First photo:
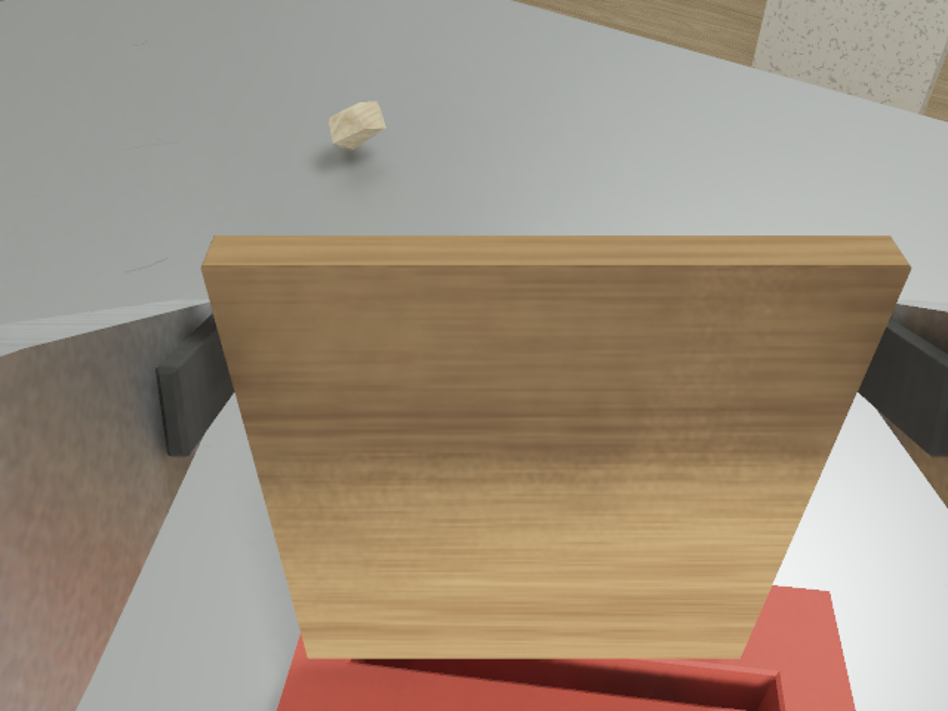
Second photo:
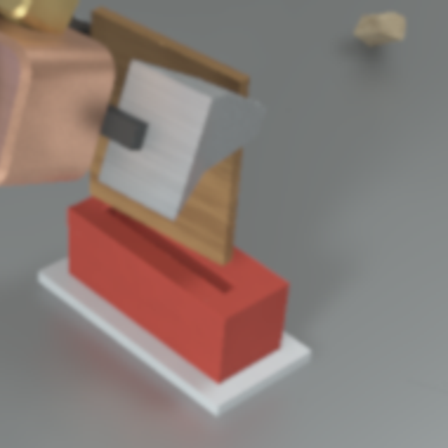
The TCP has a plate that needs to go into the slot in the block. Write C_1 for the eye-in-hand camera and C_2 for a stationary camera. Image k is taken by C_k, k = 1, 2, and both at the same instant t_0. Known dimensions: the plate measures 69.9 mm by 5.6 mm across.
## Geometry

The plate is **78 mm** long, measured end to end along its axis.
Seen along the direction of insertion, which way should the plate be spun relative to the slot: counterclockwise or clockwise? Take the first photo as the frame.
It should be spun clockwise.
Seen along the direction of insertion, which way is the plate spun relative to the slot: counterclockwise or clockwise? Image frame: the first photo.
It's spun counterclockwise.
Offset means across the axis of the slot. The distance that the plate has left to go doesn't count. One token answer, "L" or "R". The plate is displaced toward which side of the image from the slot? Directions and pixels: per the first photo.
L
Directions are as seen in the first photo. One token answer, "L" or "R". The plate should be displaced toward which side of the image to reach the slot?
R
